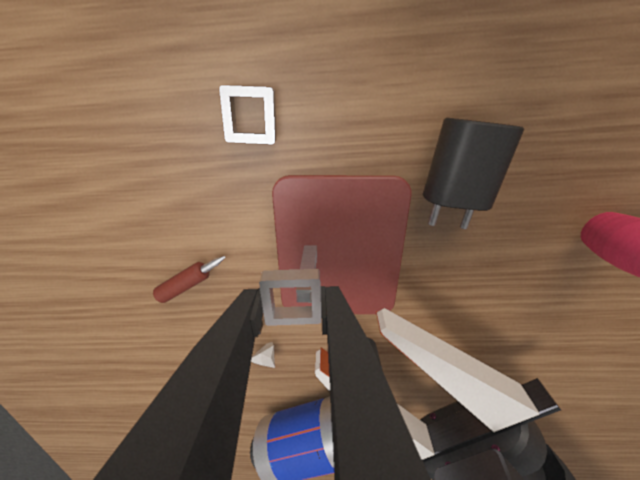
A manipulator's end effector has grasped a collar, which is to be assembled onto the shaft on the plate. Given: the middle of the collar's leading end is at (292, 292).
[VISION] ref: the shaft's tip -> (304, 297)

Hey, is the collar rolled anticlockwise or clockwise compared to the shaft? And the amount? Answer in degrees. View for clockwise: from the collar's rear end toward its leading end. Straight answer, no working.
Anticlockwise, 1°
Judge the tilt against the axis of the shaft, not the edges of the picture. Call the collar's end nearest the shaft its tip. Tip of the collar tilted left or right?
Left
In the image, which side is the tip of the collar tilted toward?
Left
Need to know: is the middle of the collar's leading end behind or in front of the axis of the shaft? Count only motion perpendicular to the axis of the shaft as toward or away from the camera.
In front
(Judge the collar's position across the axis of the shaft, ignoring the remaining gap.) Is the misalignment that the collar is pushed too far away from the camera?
No
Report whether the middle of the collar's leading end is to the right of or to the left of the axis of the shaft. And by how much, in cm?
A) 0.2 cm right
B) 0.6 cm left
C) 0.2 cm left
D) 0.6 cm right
B
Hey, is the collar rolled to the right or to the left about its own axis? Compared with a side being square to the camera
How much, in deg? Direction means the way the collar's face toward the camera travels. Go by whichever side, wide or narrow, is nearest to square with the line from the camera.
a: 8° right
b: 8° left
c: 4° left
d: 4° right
b
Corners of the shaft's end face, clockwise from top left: (298, 292), (309, 293), (310, 302), (298, 302)
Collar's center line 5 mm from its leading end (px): (292, 299)
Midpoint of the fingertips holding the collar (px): (292, 295)
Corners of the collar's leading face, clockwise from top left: (261, 270), (319, 268), (320, 311), (268, 313)
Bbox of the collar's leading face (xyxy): [261, 268, 320, 313]
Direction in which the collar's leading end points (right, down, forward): [-0.03, -0.48, 0.88]
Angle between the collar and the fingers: 0°
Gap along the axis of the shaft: 0.4 cm
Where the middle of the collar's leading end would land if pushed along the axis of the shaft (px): (293, 286)
